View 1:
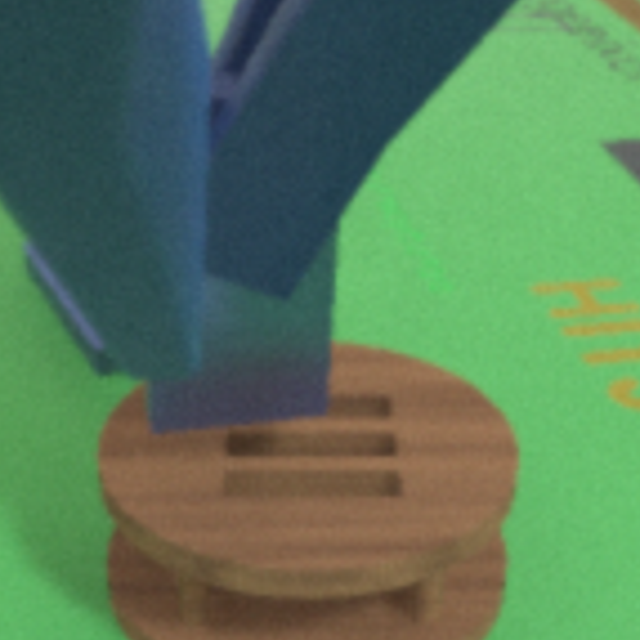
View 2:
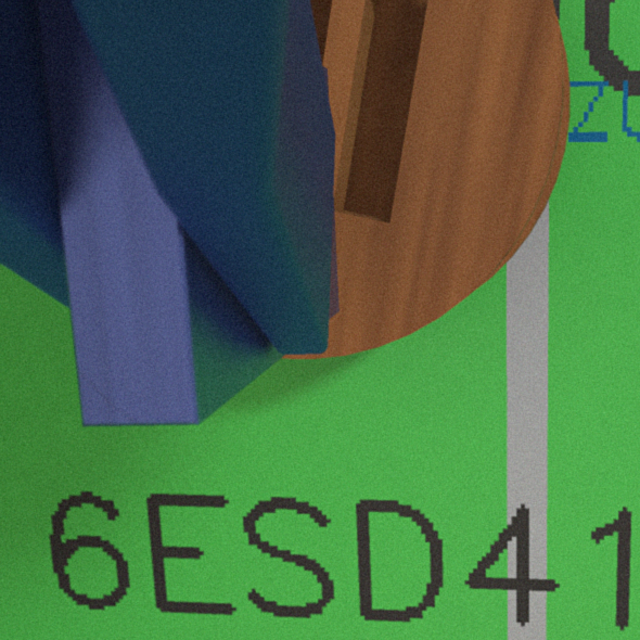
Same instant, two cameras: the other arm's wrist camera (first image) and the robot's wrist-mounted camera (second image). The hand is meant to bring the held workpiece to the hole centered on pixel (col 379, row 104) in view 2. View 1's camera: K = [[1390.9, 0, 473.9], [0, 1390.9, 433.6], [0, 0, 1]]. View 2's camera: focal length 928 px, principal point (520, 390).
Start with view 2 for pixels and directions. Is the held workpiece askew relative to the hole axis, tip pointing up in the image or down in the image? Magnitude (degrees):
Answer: 0 degrees
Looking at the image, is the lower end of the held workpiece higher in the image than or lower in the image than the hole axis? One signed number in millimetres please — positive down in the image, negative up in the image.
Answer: 10.3
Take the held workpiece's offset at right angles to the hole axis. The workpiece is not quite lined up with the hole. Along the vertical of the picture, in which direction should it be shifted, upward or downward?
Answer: Upward
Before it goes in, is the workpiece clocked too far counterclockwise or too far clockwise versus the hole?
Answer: counterclockwise
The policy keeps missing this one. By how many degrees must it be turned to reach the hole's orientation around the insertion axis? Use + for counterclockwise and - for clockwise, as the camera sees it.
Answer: -12°
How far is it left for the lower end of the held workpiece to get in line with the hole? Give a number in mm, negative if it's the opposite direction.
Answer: -6.4
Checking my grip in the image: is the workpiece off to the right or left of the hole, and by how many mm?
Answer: Left, 6.4 mm
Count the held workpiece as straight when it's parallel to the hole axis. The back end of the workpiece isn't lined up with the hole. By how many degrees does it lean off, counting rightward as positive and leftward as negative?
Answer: +7°
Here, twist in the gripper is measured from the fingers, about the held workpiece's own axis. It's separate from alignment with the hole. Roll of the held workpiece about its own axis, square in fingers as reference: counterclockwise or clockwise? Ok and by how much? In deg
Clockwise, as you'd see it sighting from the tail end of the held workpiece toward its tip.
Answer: 0 degrees
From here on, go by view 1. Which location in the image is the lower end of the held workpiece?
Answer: (237, 412)
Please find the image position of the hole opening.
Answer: (312, 483)
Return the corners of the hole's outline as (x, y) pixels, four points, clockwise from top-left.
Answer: (224, 469), (398, 470), (401, 497), (222, 497)
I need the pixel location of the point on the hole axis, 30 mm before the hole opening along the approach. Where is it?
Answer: (315, 309)
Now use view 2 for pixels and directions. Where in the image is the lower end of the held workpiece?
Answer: (303, 193)
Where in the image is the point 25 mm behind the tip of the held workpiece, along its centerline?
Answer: (246, 193)
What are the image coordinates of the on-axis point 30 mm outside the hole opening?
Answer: (298, 73)
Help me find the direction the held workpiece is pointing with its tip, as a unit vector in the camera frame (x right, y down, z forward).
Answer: [-0.04, -0.21, 0.98]
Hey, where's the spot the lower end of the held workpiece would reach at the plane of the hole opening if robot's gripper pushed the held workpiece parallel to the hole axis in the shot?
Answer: (329, 193)
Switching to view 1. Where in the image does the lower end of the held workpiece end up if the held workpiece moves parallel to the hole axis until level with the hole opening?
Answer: (238, 467)
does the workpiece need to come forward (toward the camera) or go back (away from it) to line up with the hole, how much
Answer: forward, 4.3 mm
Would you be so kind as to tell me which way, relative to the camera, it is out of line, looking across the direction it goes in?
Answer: Away from the camera
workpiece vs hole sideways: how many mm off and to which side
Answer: 11.3 mm, left
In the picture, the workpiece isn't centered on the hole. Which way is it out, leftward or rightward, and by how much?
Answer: Leftward, 11.3 mm
